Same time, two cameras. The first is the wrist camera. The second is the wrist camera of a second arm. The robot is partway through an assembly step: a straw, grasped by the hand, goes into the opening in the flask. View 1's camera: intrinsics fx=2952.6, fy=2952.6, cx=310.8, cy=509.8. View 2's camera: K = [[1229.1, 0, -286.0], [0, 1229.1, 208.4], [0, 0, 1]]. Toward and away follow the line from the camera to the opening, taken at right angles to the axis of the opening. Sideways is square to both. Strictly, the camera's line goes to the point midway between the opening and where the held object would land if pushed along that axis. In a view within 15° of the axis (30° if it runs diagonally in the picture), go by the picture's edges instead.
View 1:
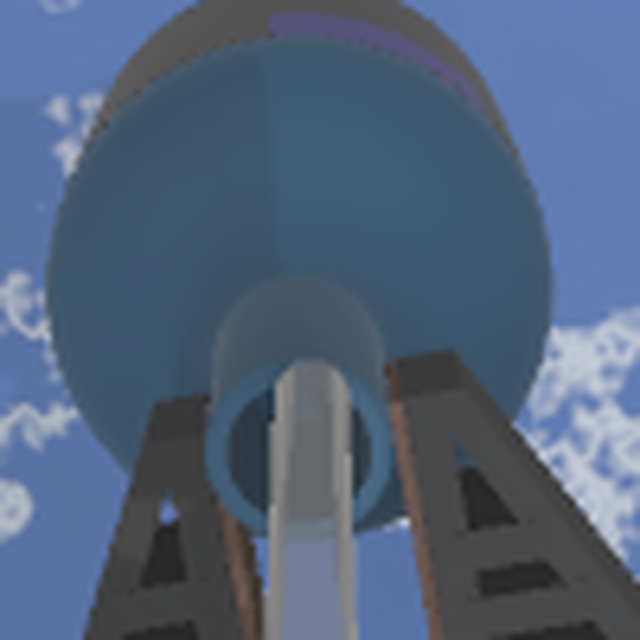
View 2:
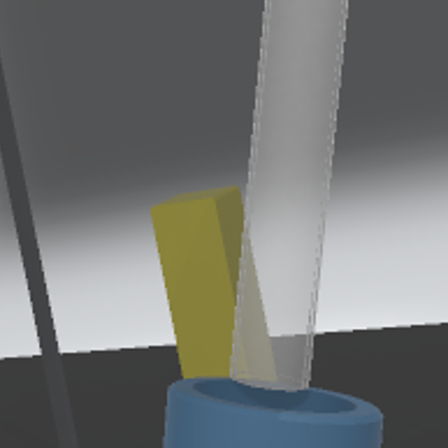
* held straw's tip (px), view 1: x=311, y=395
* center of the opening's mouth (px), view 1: x=299, y=453
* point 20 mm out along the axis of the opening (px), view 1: x=299, y=529
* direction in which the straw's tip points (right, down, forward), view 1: [0.00, -0.34, 0.94]
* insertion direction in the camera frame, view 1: [0.00, -0.28, 0.96]
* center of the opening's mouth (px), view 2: x=272, y=395
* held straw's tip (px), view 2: x=268, y=380
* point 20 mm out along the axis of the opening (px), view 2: x=295, y=121
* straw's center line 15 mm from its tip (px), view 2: x=287, y=186
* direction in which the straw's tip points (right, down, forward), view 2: [-0.04, 0.99, 0.12]
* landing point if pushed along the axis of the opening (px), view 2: x=268, y=385
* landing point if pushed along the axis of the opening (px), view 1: x=311, y=394
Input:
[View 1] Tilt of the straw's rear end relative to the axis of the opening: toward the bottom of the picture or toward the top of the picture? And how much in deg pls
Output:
4° down
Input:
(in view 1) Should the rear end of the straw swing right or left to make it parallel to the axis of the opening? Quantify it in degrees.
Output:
0°
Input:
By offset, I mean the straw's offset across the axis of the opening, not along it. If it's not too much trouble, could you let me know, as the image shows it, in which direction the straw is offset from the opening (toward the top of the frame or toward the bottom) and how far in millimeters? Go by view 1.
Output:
Toward the top of the frame, 5 mm
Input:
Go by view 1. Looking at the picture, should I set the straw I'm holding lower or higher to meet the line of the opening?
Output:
lower
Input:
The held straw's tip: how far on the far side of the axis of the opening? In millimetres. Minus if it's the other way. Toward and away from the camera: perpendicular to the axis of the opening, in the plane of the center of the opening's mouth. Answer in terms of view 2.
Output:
5
